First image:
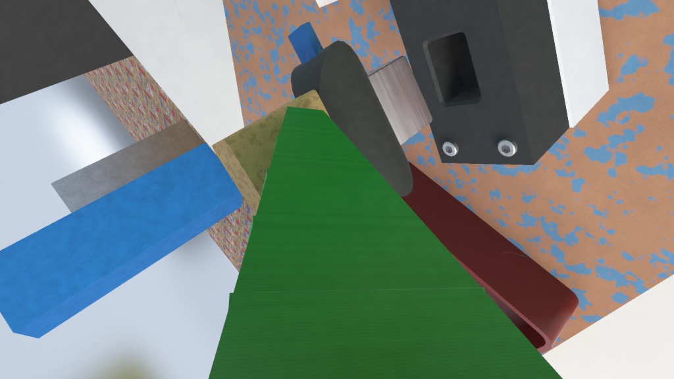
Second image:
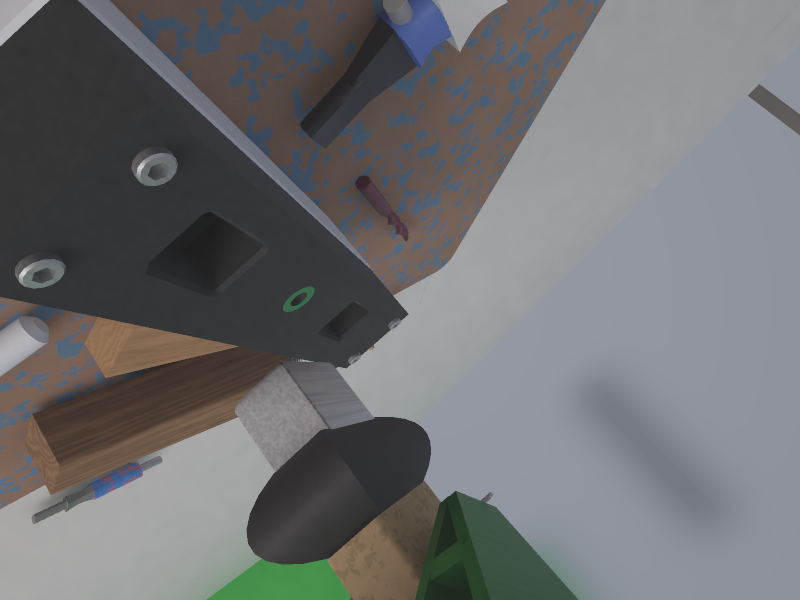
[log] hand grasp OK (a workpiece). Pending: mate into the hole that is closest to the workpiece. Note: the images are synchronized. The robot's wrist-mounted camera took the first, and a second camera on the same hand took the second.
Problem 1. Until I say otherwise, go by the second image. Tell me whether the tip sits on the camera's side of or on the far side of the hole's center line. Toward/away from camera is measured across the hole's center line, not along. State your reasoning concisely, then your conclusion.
The second image: tip at [285, 382], hole at [213, 258]
The first image: tip at [404, 93], hole at [451, 71]
Let g be the gap along the axis, d the offset away from the second image's camera, and s the offset to the right in the second image
s ≈ -2.3 mm
In the second image it looks 20.8 mm out along the axis: 0.85 g + 0.53 d + 0.01 s = 20.8
In the first image it looks 10.9 mm out along the axis: 0.63 g - 0.45 d + 0.64 s = 10.9
Solving: g = 22.2 mm, d = 3.6 mm
=> Far side
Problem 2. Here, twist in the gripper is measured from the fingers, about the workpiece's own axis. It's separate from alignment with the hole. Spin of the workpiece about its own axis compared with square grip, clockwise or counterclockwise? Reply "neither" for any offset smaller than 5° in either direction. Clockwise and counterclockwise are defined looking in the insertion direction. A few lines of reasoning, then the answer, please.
Across its tip, its midline runs from [263, 403] to [307, 361]
Square in the fingers, that would run from [274, 400] to [297, 364]
So it's rolled about 27° clockwise
=> Clockwise
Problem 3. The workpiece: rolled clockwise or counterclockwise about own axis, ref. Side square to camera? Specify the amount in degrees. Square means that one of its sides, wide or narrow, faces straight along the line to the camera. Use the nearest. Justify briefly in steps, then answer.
Across its tip, its midline runs from [263, 403] to [307, 361]
Square to the camera, that would run from [258, 402] to [311, 363]
So it's rolled about 25° counterclockwise
=> 25° counterclockwise
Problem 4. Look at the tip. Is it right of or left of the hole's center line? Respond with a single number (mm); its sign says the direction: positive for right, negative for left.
-2.3
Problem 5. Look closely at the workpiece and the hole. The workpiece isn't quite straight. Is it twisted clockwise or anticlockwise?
anticlockwise
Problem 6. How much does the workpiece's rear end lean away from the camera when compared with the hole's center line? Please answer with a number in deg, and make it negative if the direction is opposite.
-1
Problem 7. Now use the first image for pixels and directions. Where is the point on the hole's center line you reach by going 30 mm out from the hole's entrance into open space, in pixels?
[376, 120]
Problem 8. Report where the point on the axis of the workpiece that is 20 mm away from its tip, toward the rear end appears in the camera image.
[342, 134]
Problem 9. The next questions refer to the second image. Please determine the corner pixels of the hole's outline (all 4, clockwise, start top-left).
[146, 269], [209, 213], [267, 248], [215, 294]
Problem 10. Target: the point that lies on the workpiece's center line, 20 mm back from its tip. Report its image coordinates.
[365, 493]
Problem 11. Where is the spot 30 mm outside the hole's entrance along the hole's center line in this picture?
[324, 409]
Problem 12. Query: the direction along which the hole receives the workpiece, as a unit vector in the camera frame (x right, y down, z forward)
[-0.62, -0.73, 0.28]
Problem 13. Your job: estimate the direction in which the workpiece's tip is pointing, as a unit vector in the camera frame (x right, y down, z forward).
[-0.62, -0.72, 0.30]
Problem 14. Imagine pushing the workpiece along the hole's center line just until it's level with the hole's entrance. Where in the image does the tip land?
[208, 276]
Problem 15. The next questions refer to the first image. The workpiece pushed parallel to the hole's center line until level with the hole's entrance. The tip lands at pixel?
[459, 58]
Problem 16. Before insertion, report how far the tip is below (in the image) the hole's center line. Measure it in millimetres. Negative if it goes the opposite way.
-1.8
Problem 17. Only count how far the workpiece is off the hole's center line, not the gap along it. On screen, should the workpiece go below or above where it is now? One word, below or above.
below
